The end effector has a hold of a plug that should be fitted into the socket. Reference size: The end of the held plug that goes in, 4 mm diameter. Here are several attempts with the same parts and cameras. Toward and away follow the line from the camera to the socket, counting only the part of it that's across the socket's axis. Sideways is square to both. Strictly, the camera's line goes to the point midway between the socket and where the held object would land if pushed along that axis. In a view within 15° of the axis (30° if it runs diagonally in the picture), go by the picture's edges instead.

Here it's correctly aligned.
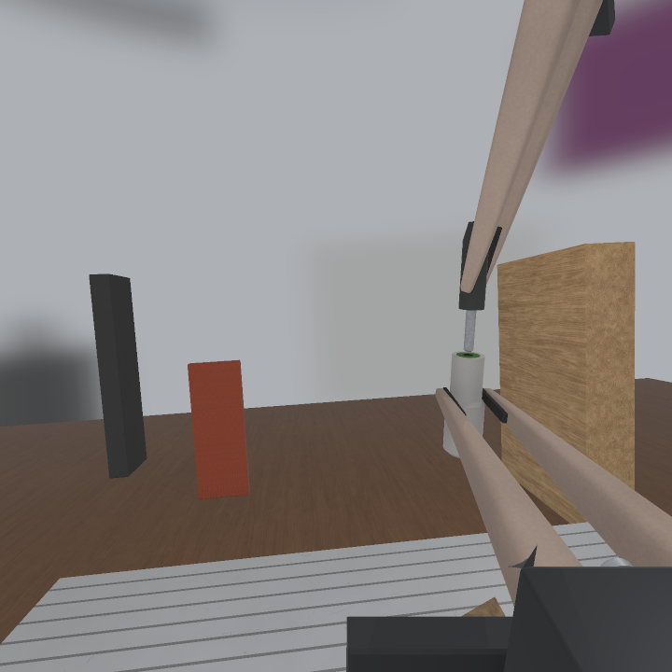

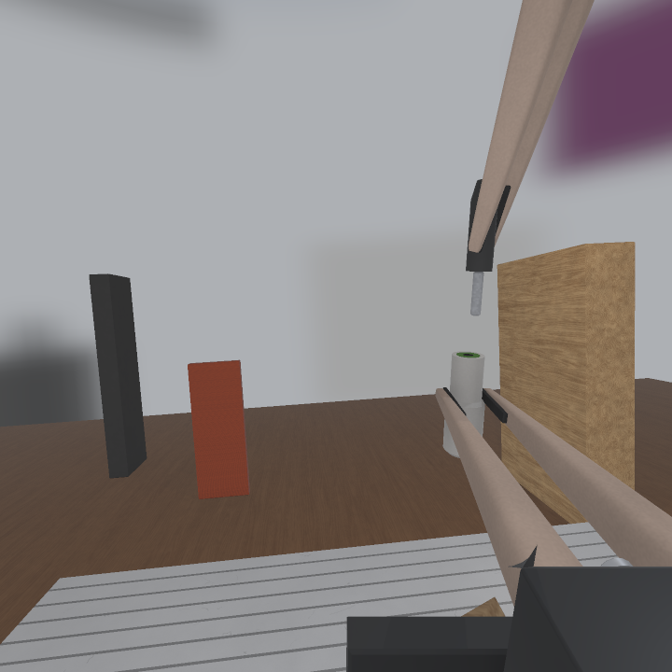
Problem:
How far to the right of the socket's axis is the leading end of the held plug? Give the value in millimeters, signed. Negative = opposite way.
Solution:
2

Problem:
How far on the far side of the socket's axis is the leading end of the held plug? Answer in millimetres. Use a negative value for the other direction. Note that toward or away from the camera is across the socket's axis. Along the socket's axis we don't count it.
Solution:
0

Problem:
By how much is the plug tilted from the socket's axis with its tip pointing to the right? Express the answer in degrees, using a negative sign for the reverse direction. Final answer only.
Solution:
0

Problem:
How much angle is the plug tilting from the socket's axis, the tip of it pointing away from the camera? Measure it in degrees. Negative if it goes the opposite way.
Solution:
-1

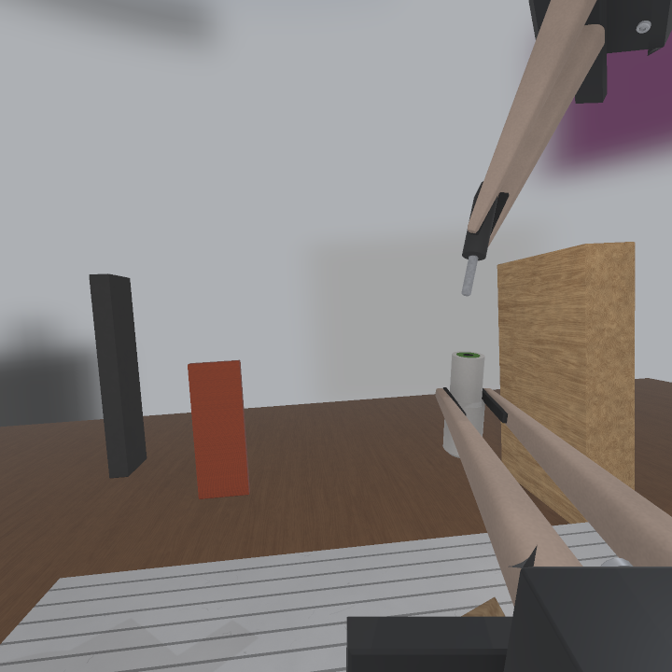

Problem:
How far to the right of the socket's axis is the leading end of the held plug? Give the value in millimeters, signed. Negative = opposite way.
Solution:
-3

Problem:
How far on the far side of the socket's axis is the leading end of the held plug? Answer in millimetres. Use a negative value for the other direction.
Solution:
9

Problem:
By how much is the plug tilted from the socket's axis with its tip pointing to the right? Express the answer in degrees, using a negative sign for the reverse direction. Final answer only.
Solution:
-7

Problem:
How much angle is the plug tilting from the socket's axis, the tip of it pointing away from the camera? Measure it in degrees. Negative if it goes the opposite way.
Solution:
-22

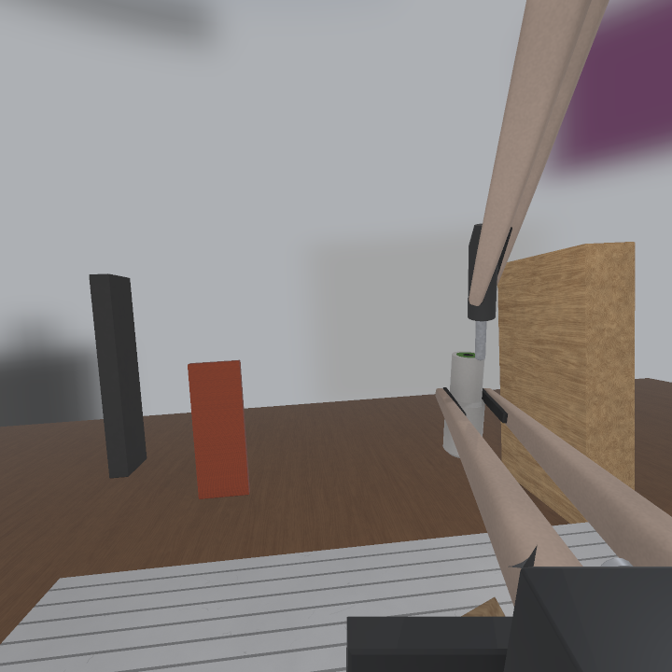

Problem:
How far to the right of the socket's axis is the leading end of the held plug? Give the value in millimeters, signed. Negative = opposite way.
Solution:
5

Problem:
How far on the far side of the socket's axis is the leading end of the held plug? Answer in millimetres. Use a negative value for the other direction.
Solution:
-7

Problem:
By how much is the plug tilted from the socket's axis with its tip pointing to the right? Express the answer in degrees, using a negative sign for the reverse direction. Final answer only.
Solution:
2

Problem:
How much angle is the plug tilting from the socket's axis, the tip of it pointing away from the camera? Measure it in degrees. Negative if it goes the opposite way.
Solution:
11

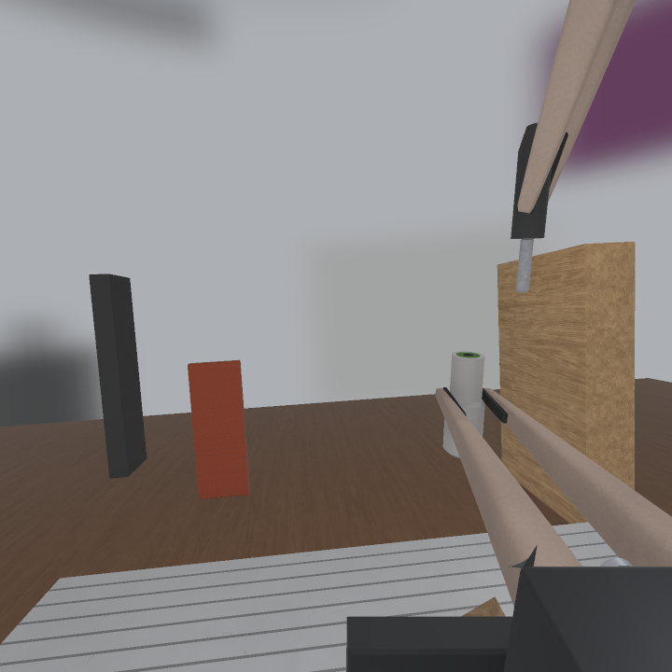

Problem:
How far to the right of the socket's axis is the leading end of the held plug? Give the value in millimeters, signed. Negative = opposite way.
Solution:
17

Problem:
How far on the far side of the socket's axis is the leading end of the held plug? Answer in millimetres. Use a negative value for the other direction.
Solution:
-20

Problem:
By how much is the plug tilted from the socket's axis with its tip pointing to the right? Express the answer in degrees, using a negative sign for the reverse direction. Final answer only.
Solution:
0

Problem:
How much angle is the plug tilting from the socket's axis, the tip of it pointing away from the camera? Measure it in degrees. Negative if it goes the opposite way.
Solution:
0

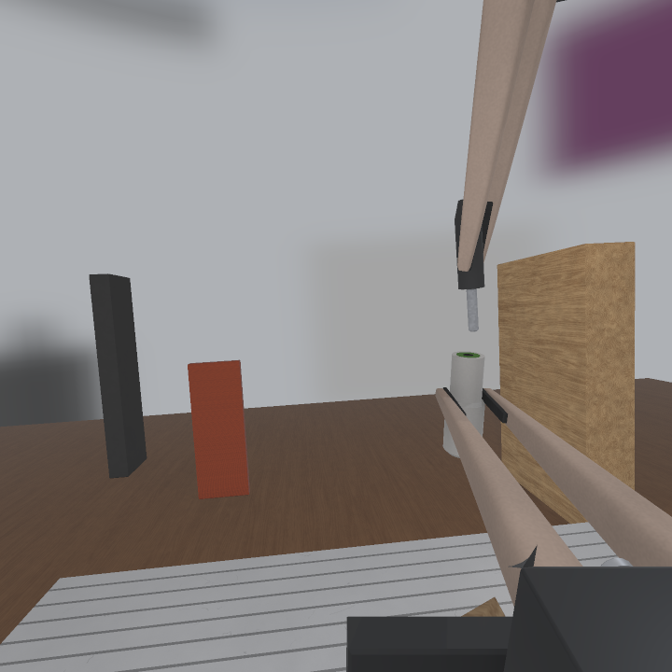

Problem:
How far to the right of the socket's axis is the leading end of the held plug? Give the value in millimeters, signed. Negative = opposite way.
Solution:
1

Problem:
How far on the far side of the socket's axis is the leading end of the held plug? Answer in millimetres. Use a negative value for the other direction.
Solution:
0

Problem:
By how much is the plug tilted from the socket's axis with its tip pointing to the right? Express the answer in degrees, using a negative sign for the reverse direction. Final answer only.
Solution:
6

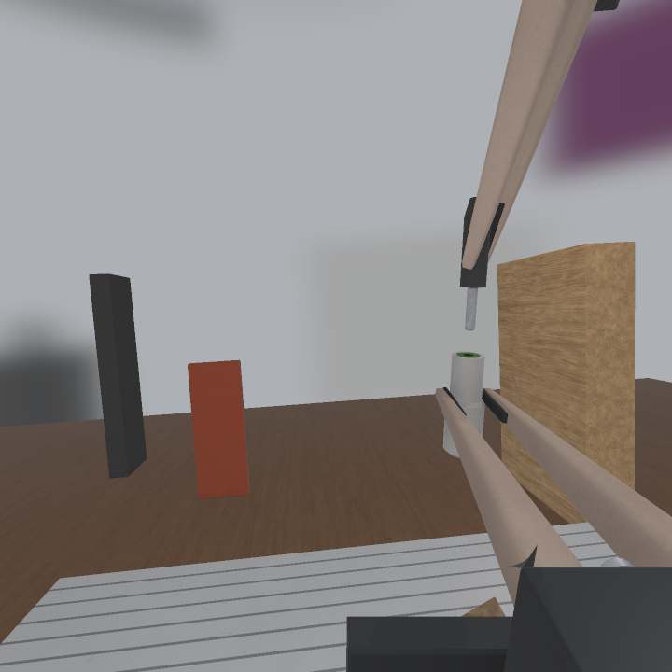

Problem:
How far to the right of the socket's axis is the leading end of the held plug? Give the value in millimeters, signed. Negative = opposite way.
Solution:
0

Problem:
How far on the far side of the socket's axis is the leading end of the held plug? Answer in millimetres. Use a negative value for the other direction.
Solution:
0

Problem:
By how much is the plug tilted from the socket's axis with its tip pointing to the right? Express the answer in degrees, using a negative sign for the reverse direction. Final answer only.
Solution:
0

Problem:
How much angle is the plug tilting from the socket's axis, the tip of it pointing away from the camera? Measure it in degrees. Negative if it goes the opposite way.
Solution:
0

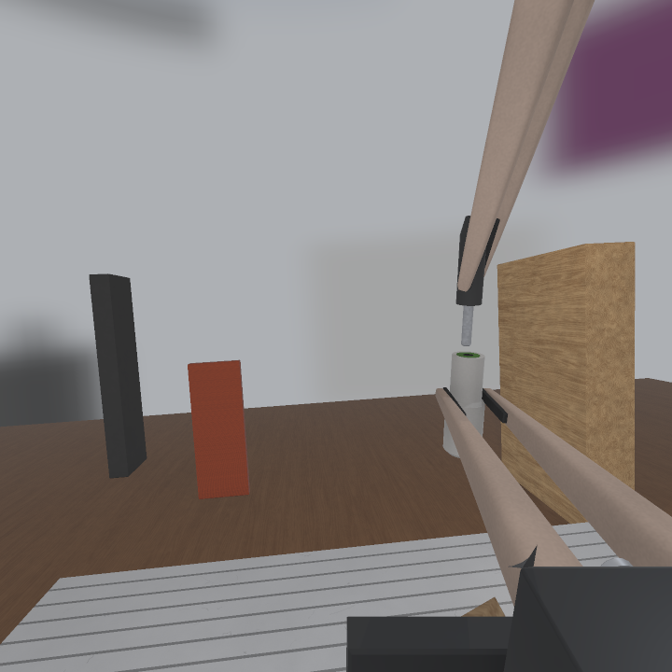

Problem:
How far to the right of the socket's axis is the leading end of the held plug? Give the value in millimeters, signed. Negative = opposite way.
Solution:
-1

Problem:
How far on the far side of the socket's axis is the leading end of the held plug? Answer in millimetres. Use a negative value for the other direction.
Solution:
0

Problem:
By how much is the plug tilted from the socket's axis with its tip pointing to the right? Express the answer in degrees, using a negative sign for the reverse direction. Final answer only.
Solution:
0

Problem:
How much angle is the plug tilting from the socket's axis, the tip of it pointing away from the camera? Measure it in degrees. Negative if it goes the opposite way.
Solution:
4
